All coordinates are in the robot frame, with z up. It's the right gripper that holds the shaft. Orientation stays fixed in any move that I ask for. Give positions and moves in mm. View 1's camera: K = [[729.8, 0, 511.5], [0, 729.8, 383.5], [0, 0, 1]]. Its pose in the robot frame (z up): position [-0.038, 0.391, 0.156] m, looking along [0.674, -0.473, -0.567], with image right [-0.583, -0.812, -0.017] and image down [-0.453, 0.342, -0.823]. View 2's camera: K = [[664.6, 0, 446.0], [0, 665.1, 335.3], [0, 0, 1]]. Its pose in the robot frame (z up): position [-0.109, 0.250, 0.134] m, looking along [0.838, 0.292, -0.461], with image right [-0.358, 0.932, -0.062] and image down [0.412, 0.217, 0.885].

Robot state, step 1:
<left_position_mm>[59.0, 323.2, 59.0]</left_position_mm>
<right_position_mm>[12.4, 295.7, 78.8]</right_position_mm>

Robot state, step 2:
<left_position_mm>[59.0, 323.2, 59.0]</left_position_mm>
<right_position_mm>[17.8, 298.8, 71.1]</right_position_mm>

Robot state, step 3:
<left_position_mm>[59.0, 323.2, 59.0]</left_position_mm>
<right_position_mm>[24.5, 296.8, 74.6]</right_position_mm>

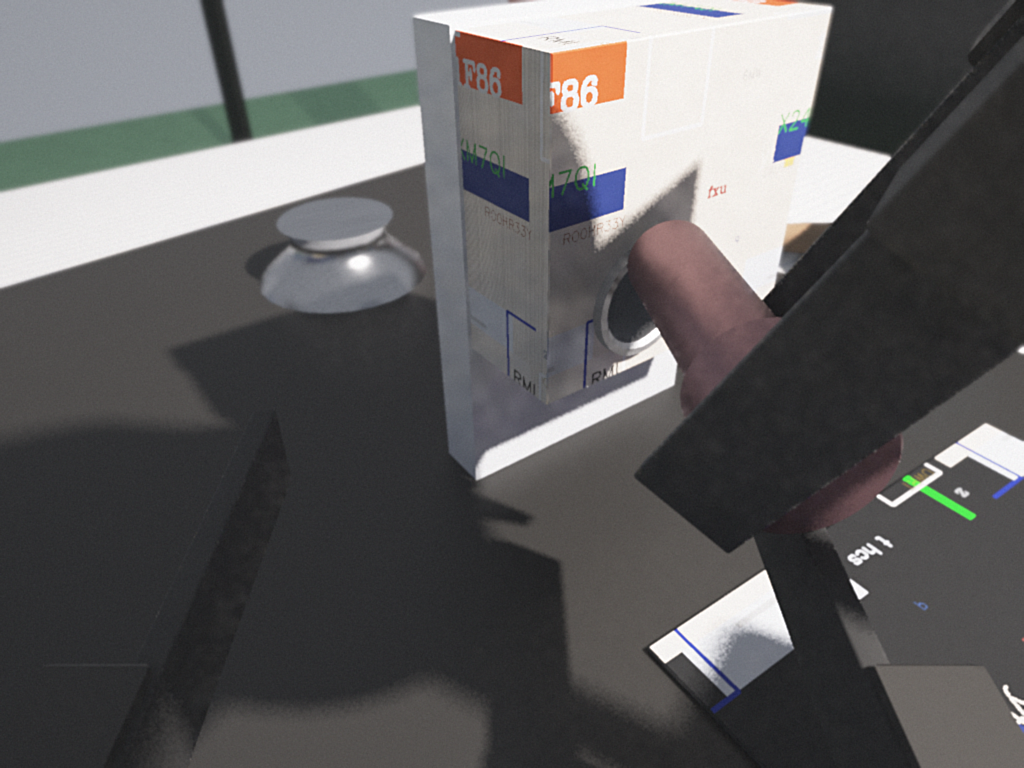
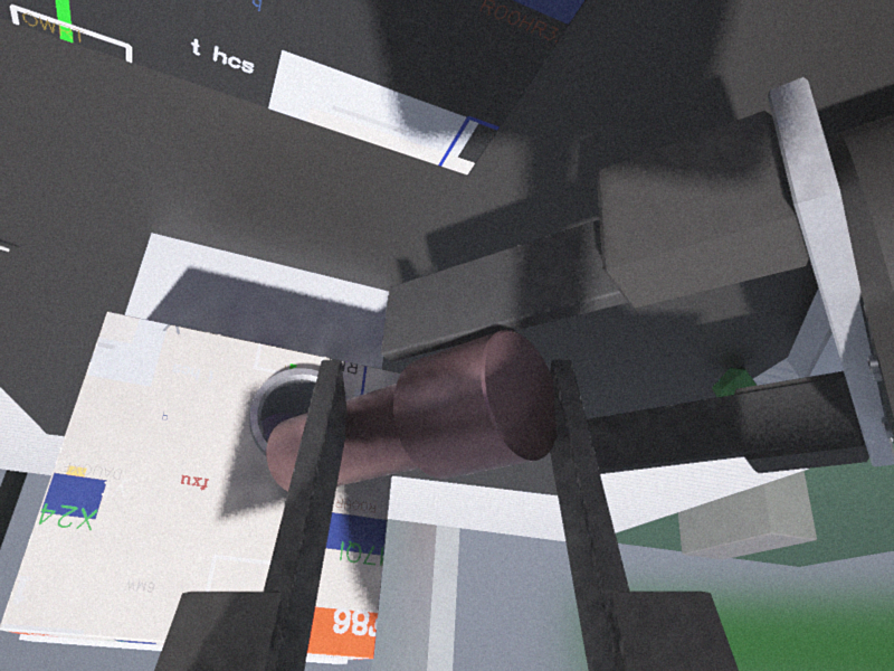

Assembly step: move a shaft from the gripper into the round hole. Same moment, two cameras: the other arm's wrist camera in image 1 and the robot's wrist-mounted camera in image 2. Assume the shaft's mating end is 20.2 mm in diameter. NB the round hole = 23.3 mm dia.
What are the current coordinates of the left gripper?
[59.0, 323.2, 59.0]
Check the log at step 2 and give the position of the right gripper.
[17.8, 298.8, 71.1]
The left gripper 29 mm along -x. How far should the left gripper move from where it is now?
[-29.0, 0.0, 0.0]
